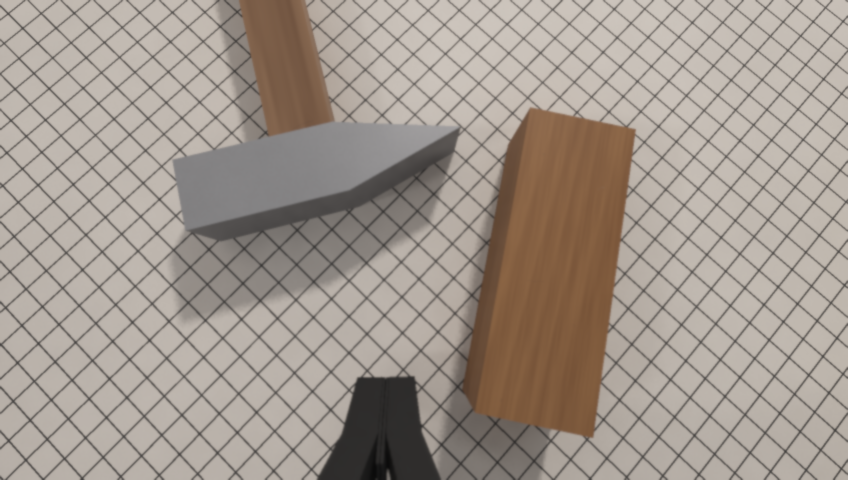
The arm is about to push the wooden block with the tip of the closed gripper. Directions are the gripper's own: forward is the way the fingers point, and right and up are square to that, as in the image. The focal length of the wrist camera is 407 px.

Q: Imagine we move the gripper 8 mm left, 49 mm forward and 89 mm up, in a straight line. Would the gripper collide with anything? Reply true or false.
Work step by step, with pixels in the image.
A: Path of the gripper's tip: (386, 393) to (363, 111)
Height above the table: 14 mm to 25 mm
After 66 mm, a finger hits the hammer at (342, 191).
Answer: true
